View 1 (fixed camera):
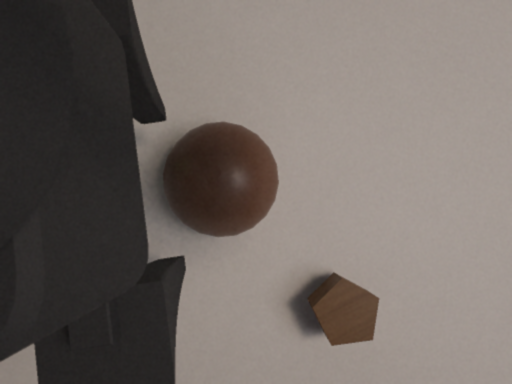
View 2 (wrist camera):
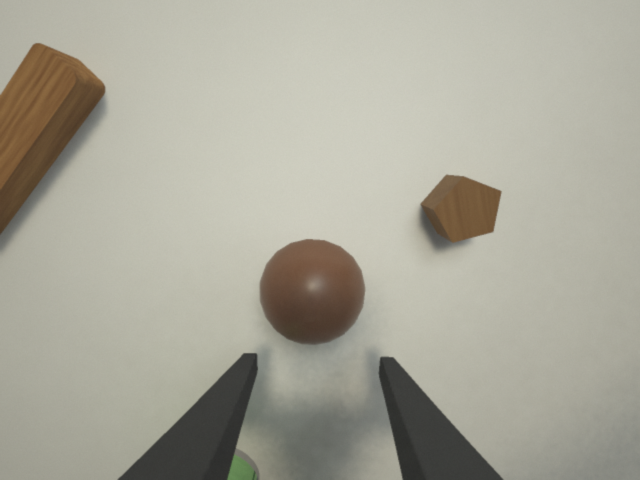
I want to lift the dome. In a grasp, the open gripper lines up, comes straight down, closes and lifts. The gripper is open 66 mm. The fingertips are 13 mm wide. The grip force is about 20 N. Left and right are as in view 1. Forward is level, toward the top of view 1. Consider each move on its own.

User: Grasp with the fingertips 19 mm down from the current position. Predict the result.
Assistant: It slips out as the fingers close.

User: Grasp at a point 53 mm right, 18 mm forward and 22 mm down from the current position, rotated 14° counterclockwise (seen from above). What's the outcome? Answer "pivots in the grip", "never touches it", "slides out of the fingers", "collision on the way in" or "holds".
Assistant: slides out of the fingers

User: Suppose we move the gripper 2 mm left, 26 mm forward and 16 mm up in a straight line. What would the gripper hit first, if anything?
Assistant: Nothing
